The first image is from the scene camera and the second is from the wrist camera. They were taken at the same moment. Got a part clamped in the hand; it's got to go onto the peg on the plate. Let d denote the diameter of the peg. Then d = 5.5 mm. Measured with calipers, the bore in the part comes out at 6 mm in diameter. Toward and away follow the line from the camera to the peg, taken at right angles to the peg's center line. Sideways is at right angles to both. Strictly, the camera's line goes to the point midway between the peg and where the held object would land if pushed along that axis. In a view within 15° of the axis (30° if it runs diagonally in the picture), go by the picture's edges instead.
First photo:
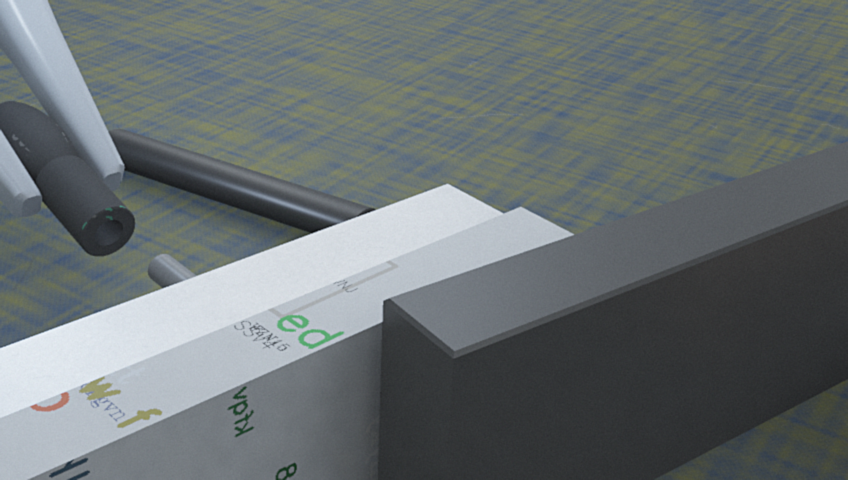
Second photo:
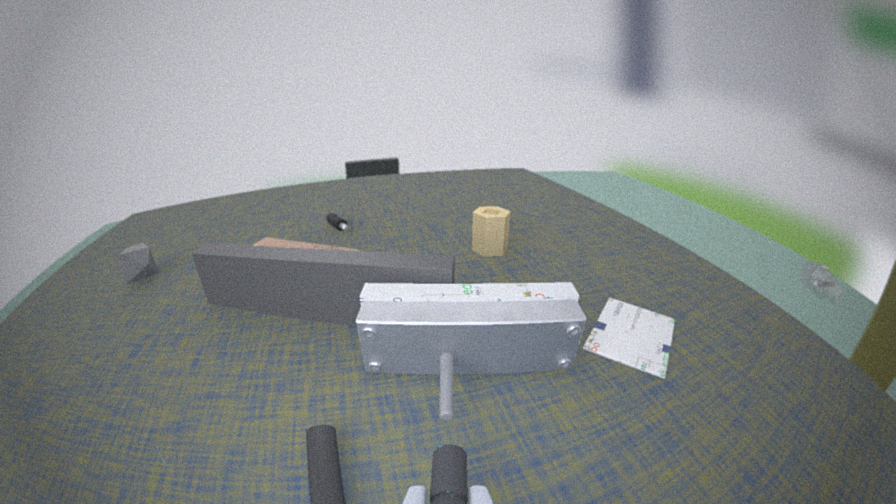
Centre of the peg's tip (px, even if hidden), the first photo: [158, 266]
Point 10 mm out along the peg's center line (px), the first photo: [131, 244]
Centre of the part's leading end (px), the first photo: [109, 232]
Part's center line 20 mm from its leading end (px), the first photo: [61, 179]
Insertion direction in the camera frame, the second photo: [0.00, -0.43, 0.90]
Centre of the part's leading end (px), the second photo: [449, 454]
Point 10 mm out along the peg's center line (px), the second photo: [446, 438]
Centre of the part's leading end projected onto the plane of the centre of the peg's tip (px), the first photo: [153, 267]
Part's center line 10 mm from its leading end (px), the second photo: [449, 476]
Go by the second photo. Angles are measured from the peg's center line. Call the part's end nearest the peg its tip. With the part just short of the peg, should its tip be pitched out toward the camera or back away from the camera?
Out toward the camera
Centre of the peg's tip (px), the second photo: [446, 417]
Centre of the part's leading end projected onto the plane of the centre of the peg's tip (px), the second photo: [449, 417]
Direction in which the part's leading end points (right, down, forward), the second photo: [0.02, -0.26, 0.96]
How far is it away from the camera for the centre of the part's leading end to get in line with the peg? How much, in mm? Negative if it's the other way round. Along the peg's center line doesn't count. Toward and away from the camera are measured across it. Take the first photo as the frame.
+0.8
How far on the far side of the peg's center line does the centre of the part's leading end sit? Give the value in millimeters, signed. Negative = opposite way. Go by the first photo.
-0.8
